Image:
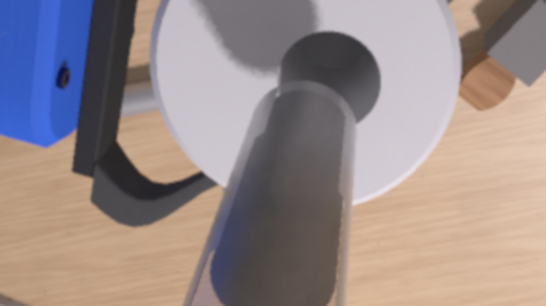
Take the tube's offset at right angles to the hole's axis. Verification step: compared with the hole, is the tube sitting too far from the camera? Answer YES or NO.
YES

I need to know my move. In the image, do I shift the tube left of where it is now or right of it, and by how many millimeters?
Right of it, 4.3 mm

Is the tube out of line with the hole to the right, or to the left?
left

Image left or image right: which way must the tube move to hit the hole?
Image right

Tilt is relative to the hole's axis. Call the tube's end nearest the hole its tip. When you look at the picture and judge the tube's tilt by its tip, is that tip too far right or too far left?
The tip is too far right.

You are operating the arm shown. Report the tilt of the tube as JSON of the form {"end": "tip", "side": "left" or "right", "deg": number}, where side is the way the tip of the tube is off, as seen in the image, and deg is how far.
{"end": "tip", "side": "right", "deg": 2}

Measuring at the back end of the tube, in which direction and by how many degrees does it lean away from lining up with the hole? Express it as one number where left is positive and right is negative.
+2°
